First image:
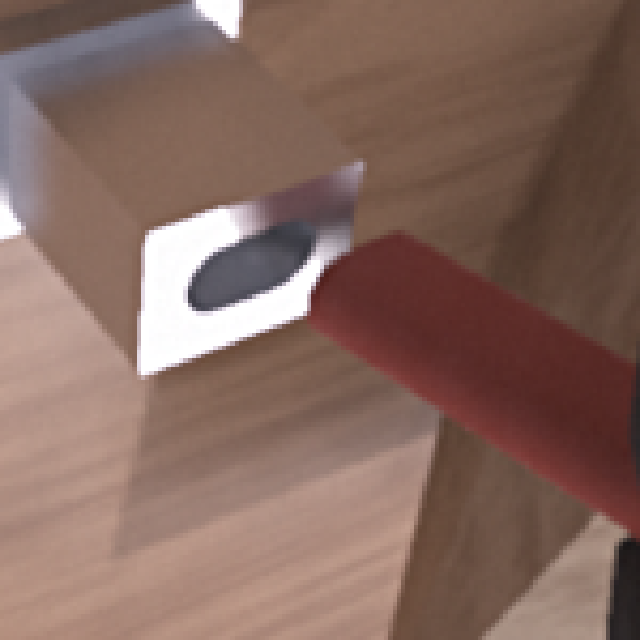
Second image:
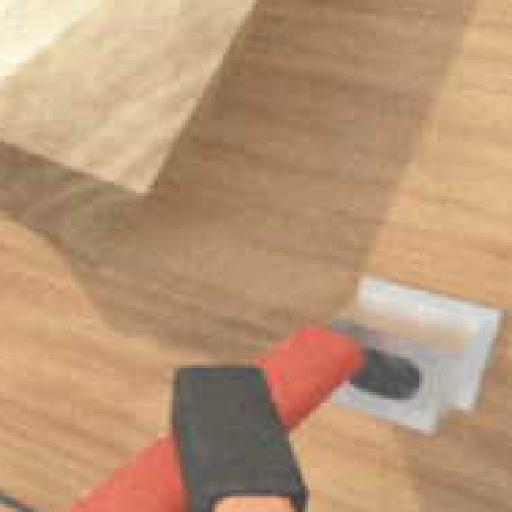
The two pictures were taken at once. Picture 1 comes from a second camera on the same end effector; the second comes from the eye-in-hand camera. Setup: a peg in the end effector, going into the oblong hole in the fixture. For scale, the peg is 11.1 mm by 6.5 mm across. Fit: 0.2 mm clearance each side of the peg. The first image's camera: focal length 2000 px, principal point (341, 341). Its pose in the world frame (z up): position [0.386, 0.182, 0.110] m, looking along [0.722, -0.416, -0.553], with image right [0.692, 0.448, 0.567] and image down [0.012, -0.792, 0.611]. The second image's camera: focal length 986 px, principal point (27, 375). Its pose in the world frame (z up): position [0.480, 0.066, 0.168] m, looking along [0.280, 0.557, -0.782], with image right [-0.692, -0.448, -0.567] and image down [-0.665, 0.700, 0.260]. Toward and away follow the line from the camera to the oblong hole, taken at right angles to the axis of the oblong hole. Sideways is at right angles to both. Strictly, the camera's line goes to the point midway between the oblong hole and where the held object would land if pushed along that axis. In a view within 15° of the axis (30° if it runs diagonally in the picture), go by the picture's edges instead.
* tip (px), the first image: (362, 281)
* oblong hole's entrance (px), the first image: (251, 268)
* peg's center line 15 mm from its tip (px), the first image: (507, 369)
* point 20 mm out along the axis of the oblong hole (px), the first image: (415, 447)
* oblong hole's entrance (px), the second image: (381, 374)
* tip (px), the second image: (326, 350)
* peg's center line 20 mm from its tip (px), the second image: (258, 407)
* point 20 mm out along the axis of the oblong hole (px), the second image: (338, 413)
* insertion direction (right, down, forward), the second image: [0.57, -0.26, 0.78]
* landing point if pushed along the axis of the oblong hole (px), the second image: (333, 345)
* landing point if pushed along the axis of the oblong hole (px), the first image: (338, 256)
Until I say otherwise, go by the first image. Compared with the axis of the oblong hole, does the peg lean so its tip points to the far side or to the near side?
far side
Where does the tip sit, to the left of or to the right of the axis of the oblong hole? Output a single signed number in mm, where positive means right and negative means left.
5.2
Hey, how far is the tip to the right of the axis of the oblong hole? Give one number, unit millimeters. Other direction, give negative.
5.2
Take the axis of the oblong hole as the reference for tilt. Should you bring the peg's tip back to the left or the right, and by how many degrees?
The right, 11°
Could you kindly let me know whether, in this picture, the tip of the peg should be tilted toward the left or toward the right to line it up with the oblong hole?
The tip should be tilted toward the right.
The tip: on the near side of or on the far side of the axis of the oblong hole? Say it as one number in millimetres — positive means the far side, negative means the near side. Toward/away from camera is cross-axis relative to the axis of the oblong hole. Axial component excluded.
6.3
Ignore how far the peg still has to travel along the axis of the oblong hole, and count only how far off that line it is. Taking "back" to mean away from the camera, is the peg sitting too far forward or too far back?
too far back
